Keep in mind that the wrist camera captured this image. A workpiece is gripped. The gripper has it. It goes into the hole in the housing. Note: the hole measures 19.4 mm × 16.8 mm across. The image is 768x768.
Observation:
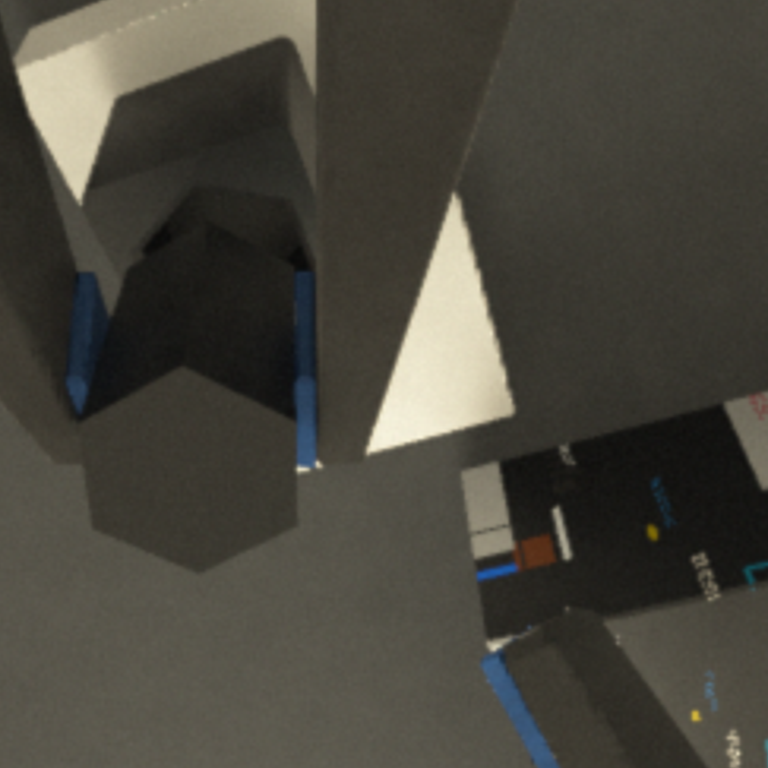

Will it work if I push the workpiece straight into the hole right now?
No. Tilt the workpiece's tail end 9° away from the viewer, pivoting on its leading end. Turn it 19° anticlockwise, as seen from its tail end. Shift the workpiece 1 mm to the right and 2 mm away from the viewer. Then push it straight in.
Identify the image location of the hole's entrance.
(228, 269)
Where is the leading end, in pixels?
(213, 312)
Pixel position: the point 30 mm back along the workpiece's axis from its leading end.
(191, 473)
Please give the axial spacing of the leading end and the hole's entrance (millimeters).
12 mm
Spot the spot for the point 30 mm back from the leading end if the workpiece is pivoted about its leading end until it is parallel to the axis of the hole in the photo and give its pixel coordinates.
(187, 521)
